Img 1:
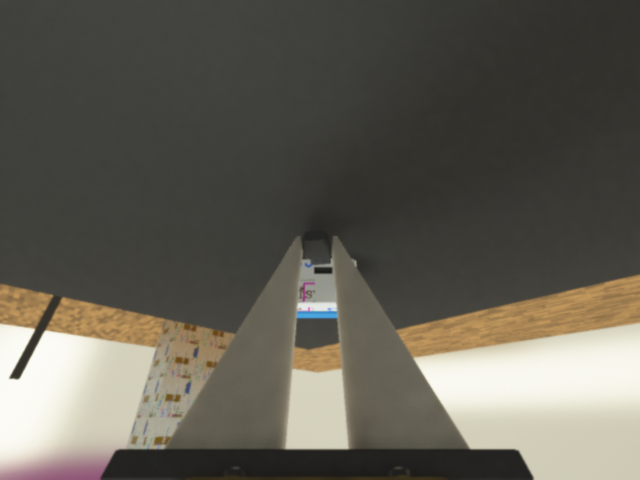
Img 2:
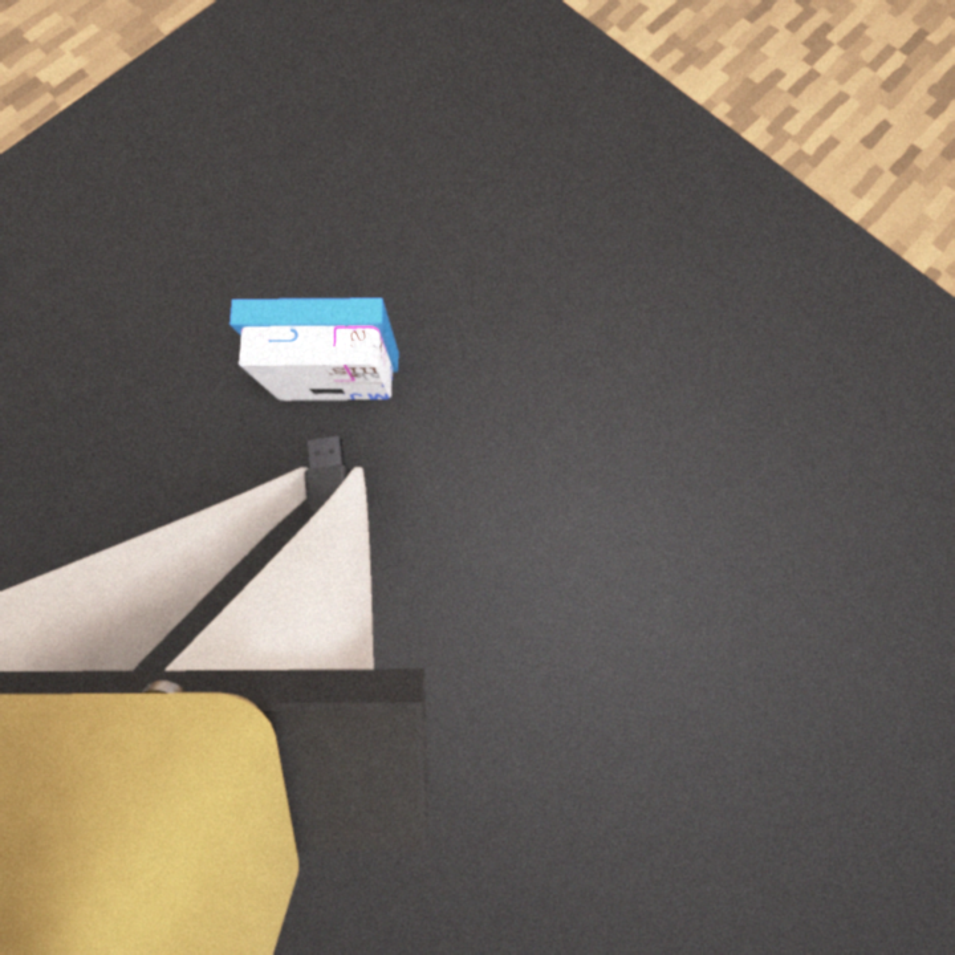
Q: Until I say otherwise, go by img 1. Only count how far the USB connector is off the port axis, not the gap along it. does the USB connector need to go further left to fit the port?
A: no

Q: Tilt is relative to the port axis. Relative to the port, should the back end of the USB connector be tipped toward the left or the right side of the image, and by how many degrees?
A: Toward the right side, 8 degrees

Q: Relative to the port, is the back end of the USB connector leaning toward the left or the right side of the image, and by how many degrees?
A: Toward the left side, 8 degrees

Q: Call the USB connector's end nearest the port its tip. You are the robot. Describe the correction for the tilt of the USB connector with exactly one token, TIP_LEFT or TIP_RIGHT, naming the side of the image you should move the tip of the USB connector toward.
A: TIP_LEFT

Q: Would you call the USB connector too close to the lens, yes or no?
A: Yes
